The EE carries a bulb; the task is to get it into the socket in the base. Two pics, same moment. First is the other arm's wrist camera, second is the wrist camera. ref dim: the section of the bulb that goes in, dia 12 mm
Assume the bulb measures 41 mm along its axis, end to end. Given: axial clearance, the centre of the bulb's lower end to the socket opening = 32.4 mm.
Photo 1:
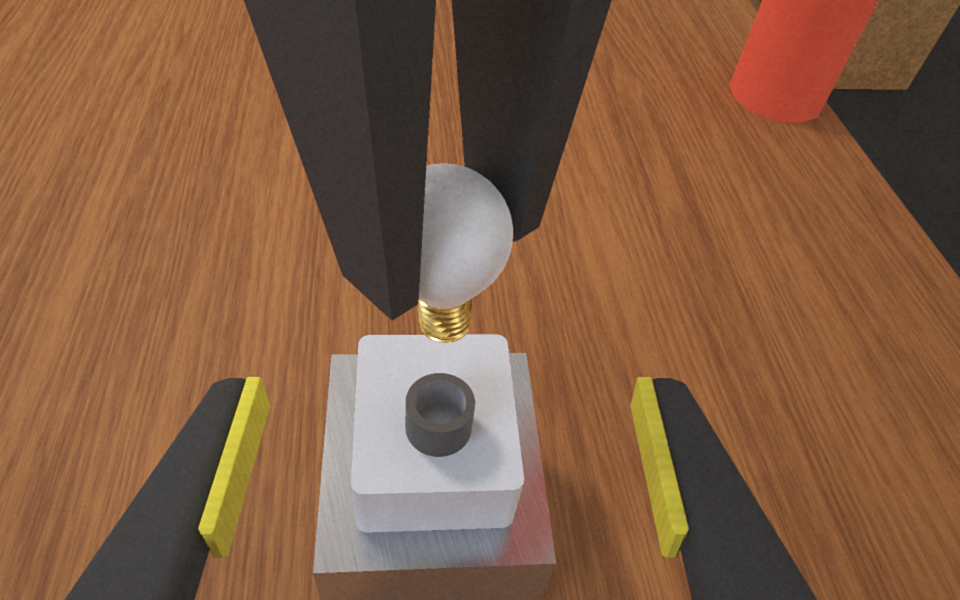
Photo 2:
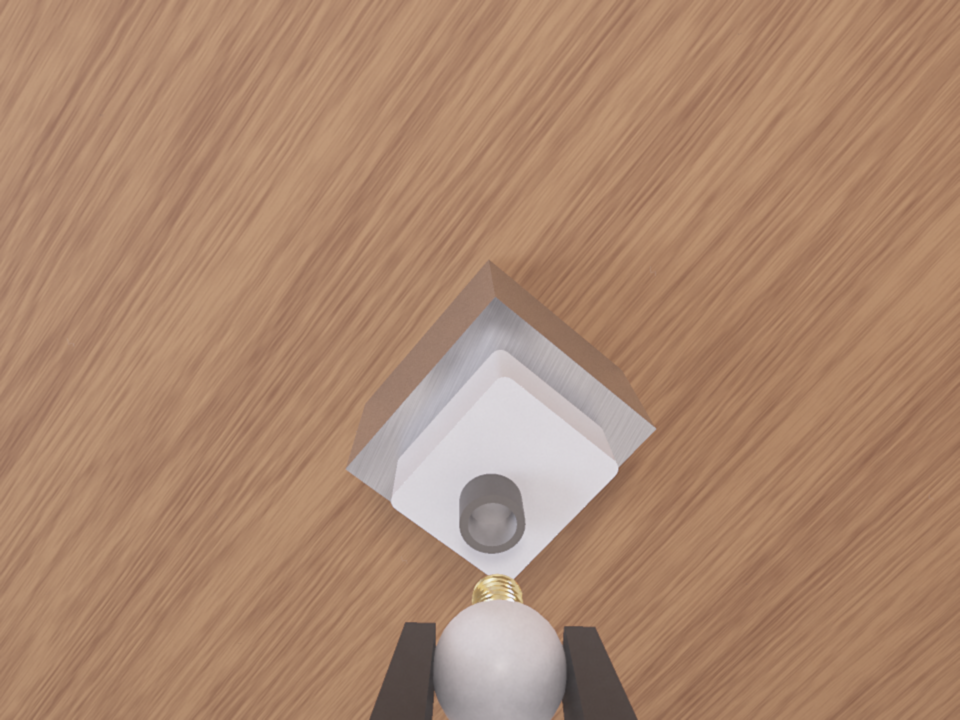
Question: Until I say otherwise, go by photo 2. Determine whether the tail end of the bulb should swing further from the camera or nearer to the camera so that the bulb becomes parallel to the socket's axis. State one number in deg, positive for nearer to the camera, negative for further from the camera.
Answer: -3

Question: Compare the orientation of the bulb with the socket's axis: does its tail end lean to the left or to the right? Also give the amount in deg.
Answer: left, 1 degree

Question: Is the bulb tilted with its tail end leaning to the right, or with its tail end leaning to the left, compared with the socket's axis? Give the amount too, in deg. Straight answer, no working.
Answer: left, 1 degree

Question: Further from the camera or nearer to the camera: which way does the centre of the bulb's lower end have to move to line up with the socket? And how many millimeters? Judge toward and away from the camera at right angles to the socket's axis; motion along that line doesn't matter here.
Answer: further, 0.1 mm
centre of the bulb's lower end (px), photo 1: (445, 324)
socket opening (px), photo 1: (440, 401)
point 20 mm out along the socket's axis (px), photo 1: (443, 356)
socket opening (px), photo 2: (492, 524)
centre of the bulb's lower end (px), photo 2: (497, 594)
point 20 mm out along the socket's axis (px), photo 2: (495, 565)
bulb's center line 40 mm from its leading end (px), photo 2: (500, 710)
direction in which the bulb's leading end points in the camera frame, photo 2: [0.00, -0.27, 0.96]
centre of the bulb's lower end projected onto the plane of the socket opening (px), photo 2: (491, 524)
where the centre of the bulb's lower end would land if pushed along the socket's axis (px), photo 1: (439, 401)
